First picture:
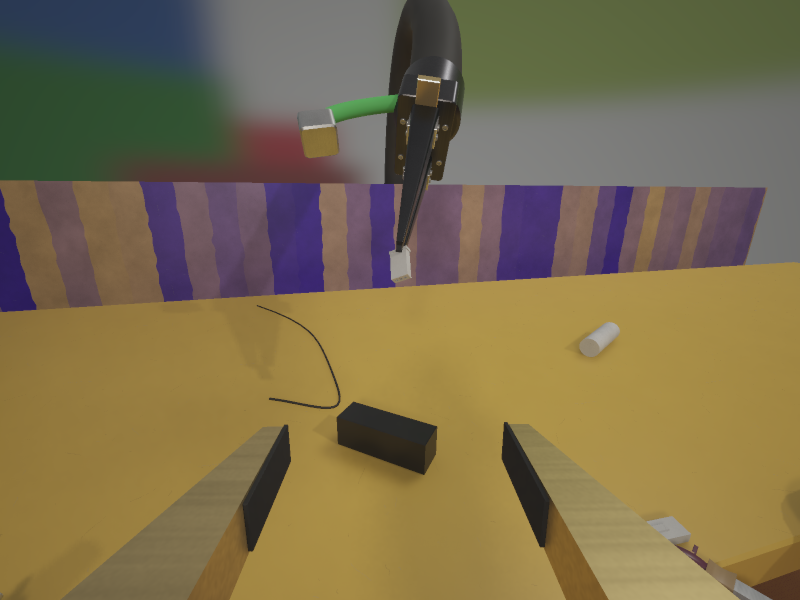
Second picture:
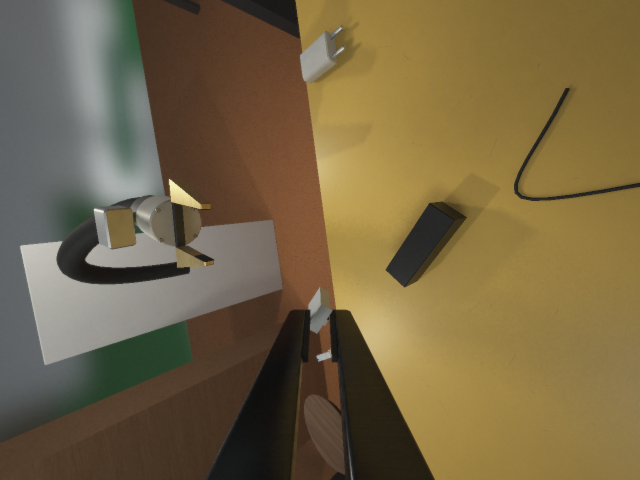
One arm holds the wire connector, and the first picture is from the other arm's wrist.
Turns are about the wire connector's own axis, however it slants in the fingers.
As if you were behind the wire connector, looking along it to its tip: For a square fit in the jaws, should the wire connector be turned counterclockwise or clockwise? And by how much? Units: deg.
31° counterclockwise
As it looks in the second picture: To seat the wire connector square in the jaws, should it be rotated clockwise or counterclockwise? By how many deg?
31° counterclockwise
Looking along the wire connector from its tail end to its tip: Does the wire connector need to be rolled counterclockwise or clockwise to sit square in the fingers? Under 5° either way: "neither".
Counterclockwise
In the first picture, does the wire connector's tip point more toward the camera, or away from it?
Toward
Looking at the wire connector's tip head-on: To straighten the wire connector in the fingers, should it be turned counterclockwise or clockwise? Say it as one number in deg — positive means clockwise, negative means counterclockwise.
31
